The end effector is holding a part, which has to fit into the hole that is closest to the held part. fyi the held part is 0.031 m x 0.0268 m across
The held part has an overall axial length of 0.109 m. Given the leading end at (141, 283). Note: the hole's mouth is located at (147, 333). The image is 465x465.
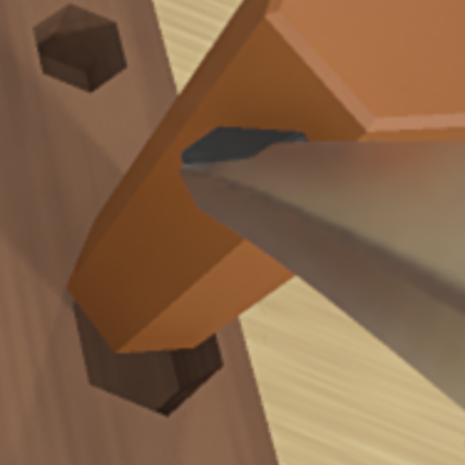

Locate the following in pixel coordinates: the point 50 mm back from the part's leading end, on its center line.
(224, 197)

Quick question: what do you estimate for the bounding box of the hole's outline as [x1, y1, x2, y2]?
[73, 258, 221, 413]

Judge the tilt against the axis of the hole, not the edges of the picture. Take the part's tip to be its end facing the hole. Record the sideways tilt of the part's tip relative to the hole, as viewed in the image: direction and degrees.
Right, 4.0°

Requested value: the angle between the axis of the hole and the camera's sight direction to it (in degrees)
23.7°

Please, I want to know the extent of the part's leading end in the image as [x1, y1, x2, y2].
[74, 221, 209, 348]

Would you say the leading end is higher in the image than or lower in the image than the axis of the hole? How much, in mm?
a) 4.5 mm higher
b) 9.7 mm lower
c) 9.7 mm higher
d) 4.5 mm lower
c

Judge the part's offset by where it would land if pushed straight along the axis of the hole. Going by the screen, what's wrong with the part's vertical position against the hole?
It's high

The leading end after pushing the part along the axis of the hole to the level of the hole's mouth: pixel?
(140, 284)
